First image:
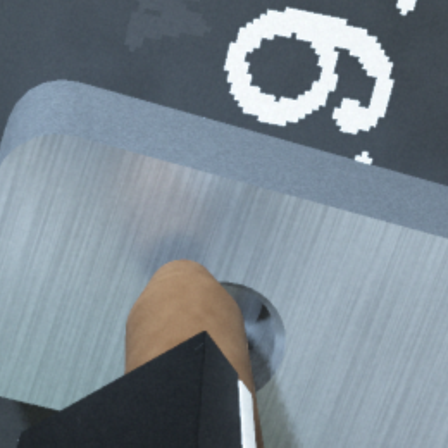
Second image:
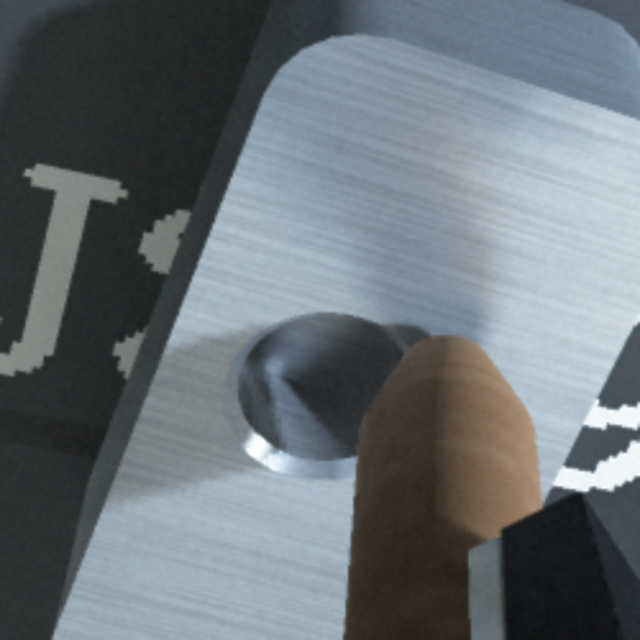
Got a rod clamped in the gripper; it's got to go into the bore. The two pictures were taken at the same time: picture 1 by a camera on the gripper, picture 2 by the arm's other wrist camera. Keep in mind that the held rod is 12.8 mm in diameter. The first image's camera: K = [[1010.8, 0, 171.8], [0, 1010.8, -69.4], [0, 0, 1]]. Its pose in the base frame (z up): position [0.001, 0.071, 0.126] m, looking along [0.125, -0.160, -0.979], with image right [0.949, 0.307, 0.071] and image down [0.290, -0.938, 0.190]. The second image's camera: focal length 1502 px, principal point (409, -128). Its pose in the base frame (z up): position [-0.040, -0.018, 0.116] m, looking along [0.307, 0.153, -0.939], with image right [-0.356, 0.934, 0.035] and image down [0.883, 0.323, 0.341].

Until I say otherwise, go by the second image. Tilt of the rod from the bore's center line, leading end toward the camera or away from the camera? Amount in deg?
Away, 3°

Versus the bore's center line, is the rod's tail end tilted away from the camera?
No

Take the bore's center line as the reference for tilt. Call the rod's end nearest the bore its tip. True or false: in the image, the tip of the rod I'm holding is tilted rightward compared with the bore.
True

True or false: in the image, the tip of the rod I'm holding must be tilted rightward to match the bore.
False

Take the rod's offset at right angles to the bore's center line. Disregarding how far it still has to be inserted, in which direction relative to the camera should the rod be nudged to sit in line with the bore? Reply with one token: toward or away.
away

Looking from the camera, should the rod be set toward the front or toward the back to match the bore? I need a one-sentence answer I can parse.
It should be set toward the back.
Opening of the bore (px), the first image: (218, 344)
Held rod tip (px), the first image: (182, 289)
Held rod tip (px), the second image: (446, 377)
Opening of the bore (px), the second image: (325, 398)
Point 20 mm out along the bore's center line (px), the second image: (320, 600)
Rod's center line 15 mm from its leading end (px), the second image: (447, 517)
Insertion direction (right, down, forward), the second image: [-0.04, -0.34, 0.94]
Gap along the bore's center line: 0.30 cm
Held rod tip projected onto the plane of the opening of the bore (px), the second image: (444, 352)
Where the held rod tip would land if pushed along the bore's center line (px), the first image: (180, 275)
